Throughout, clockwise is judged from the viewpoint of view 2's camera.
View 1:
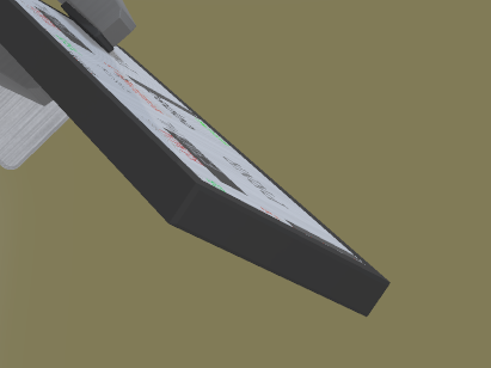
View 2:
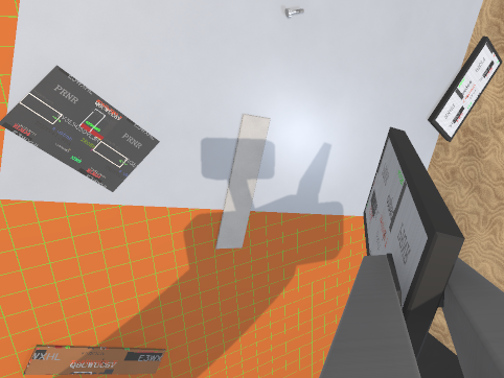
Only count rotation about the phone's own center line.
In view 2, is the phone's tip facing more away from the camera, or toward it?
away
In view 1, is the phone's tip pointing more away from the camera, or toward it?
toward
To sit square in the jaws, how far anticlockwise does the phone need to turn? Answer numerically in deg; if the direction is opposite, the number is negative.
+17
